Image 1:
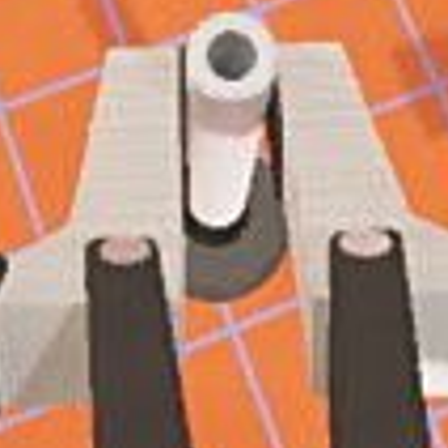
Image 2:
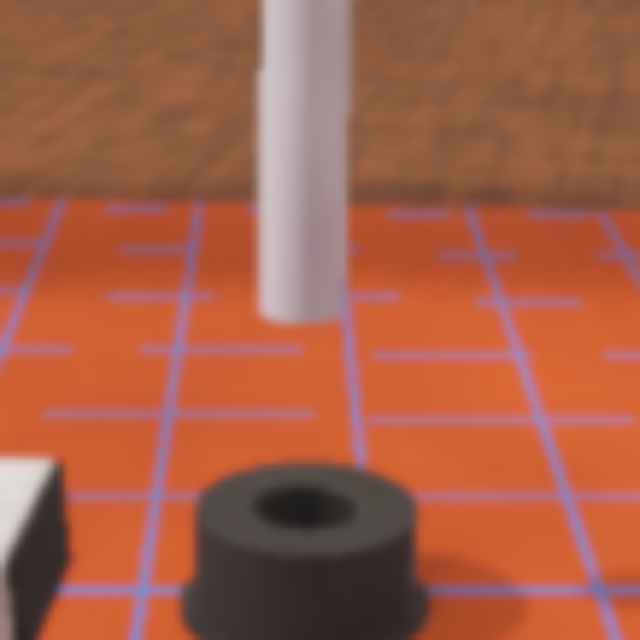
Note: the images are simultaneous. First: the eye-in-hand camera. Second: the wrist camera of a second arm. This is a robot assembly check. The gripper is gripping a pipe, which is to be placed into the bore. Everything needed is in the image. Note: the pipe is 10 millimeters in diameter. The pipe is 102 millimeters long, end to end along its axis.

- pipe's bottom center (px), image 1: [216, 197]
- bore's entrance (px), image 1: [215, 212]
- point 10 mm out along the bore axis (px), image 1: [215, 204]
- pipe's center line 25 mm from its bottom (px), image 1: [219, 173]
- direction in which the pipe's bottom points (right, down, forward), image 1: [0.00, 0.35, 0.94]
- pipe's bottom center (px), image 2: [303, 309]
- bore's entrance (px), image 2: [307, 505]
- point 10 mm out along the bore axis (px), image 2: [309, 431]
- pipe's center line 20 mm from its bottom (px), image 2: [304, 149]
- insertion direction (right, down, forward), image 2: [-0.05, 0.96, 0.29]
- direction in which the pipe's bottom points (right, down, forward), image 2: [-0.04, 0.96, 0.29]
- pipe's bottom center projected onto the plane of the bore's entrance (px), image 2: [298, 504]
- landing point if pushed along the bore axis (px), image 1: [215, 218]

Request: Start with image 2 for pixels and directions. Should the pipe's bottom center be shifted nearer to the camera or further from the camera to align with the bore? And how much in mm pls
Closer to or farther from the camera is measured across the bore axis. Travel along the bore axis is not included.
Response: 0 mm

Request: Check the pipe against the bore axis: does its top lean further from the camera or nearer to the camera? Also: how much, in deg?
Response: 0 degrees

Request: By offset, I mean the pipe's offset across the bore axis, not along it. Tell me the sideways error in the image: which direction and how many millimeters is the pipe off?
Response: Left, 1 mm

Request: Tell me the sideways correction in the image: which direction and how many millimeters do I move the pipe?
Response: Right, 1 mm

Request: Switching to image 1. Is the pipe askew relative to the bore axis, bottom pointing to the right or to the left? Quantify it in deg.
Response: 0 degrees
